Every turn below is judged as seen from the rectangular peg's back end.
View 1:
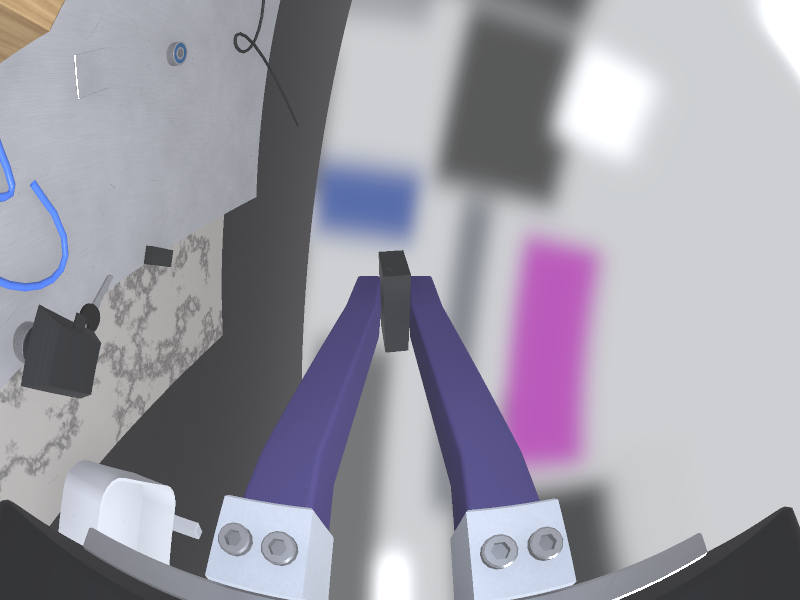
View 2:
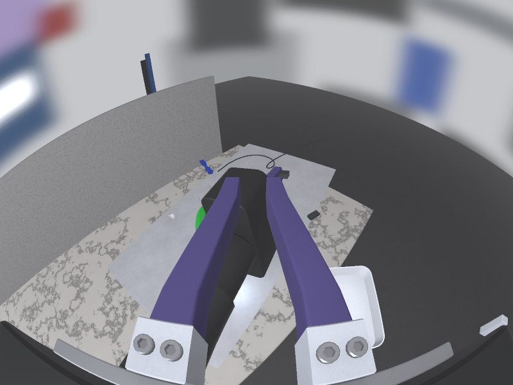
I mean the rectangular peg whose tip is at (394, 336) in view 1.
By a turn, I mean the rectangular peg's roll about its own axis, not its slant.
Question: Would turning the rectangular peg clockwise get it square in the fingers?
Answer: yes
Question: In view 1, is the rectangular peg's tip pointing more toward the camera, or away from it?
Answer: away
